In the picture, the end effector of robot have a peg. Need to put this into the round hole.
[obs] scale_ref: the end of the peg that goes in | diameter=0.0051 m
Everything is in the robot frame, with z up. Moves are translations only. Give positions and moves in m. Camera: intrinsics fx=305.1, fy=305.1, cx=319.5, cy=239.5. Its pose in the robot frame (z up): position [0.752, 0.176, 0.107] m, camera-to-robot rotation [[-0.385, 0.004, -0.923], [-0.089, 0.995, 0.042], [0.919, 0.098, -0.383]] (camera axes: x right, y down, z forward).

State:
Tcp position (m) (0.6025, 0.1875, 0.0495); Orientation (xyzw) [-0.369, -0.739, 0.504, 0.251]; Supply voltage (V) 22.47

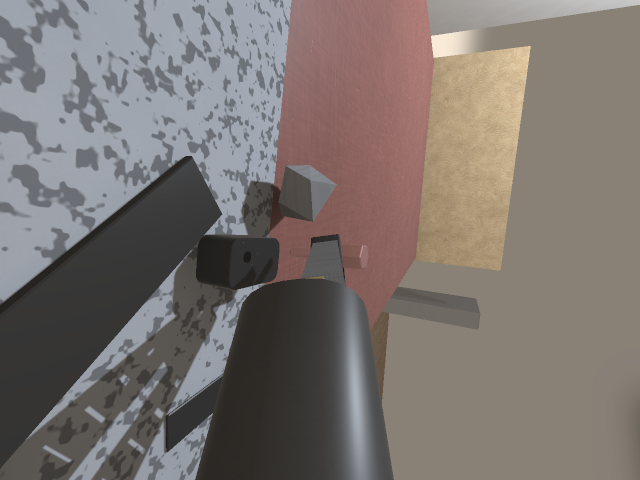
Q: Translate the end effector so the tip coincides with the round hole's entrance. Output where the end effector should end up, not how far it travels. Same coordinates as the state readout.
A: (0.6303, 0.1901, 0.0404)
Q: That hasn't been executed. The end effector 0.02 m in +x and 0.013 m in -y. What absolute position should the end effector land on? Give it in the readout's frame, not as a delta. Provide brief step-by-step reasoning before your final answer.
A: Now at (0.6025, 0.1875, 0.0495)
Move by (0.0200, -0.0130, 0.0000)
x: 0.6025 + 0.0200 = 0.6225
y: 0.1875 - 0.0130 = 0.1745
z: 0.0495 + 0.0000 = 0.0495
Answer: (0.6225, 0.1745, 0.0495)
